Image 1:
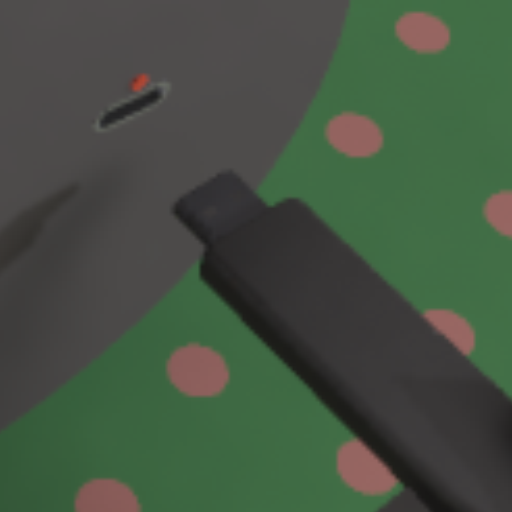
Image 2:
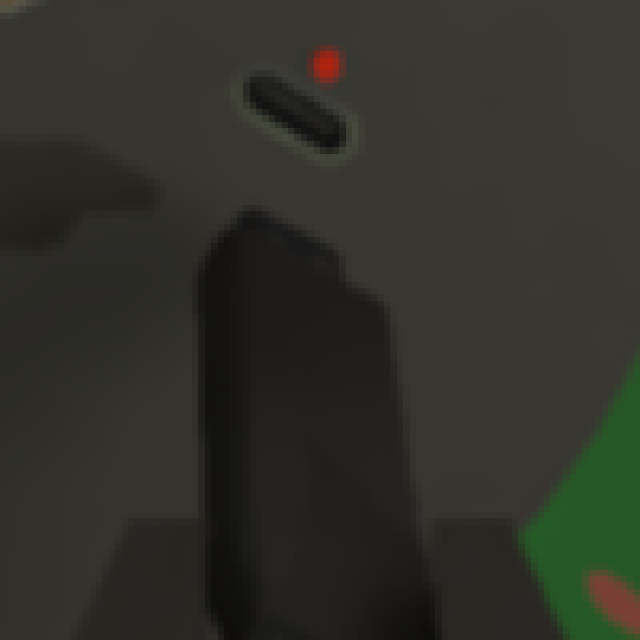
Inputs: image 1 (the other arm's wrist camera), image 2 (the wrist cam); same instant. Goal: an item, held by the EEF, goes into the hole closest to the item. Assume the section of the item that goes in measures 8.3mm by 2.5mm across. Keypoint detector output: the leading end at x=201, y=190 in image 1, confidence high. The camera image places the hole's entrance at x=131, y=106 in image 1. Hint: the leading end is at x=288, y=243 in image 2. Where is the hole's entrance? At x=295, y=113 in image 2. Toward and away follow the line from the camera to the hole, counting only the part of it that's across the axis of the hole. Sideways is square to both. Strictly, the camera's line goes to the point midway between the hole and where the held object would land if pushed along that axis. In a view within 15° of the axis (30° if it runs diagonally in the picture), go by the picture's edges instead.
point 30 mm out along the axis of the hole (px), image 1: x=318, y=312
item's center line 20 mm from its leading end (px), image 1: x=335, y=321
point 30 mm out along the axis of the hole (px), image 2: x=293, y=342
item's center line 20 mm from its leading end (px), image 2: x=302, y=404
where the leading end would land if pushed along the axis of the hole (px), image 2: x=289, y=166
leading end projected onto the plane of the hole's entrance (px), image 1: x=139, y=121
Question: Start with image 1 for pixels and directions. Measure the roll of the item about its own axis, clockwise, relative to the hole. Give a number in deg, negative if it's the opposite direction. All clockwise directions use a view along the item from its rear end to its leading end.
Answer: -2
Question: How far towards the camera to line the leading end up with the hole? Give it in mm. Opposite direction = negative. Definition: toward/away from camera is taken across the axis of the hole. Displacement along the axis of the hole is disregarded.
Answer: 4
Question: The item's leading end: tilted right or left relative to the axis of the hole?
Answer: left
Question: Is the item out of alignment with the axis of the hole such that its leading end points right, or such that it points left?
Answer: left
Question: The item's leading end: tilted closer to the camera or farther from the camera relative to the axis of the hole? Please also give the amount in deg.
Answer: 1 degree farther
